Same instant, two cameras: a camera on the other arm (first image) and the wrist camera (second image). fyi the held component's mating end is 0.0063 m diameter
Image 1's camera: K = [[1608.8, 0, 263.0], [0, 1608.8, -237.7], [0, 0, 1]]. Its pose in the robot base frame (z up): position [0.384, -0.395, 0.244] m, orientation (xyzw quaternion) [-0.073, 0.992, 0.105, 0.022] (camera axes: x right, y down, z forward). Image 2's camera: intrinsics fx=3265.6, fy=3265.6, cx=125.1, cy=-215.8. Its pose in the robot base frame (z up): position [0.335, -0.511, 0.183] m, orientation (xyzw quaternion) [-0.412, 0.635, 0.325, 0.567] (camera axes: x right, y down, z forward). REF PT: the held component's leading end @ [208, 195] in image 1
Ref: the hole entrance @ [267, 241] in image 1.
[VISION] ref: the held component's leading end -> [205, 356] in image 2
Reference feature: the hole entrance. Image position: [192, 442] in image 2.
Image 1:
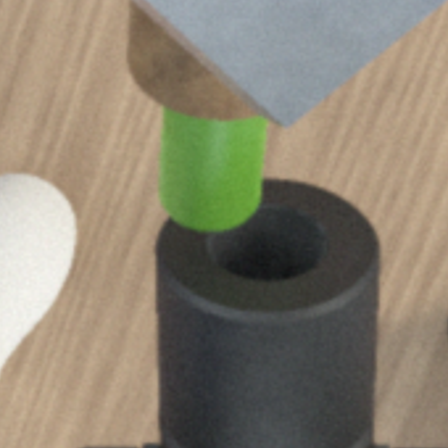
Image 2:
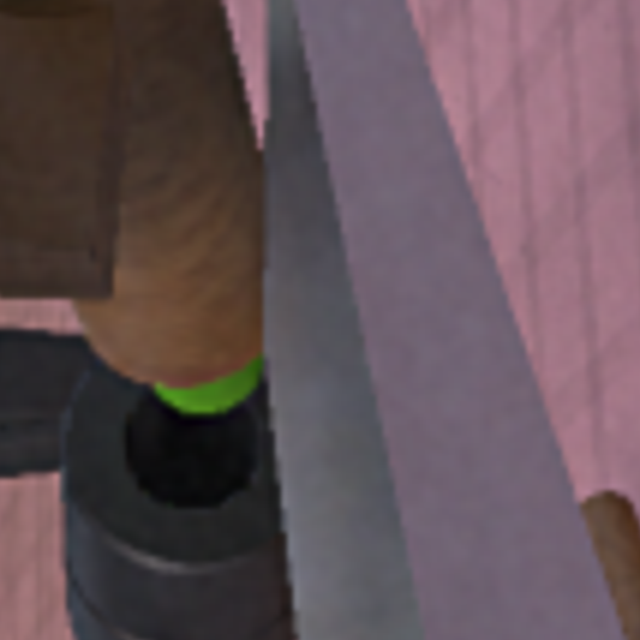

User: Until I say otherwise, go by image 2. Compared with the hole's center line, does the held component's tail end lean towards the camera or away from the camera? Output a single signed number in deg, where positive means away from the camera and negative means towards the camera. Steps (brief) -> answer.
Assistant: If it were straight, the held component would be seen about 24° from end-on
It's seen about 20° from end-on
Its tail end leans 24 - 20 = 4° towards the camera, so its tip points away from the camera
Answer: -4

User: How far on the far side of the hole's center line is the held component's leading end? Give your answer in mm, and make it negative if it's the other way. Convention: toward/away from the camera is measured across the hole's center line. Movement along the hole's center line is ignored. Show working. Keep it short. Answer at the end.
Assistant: Image 2: tip at [205, 356], hole at [192, 442]
Image 1: tip at [208, 195], hole at [267, 241]
Let g be the gap along the axis, d the offset away from image 2's camera, and s the offset to the right in image 2
s ≈ 0.5 mm
In image 2 it looks 4.5 mm out along the axis: 0.39 g + 0.92 d = 4.5
In image 1 it looks 2.7 mm out along the axis: 0.8 g + 0.09 d + 0.6 s = 2.7
Solving: g = 2.6 mm, d = 3.8 mm
Answer: 3.8

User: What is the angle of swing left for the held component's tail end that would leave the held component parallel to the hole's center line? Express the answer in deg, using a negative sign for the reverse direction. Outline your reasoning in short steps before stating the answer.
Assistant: Tip at [205, 356]
30 mm back along its center line: [131, 129]
If it were straight, that would be at [219, 78]
The difference has a component of 85.4 px left
At about 22.37 px/mm, that's 85.4 / 22.37 = 3.8 mm
Its tail end leans asin(3.8 / 30) = 7° that way, so its tip points right
Answer: -7
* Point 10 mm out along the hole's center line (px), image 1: [268, 102]
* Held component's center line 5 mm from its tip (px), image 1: [213, 133]
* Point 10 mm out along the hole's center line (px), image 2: [196, 364]
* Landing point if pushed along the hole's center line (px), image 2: [204, 376]
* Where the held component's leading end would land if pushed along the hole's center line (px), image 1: [209, 230]
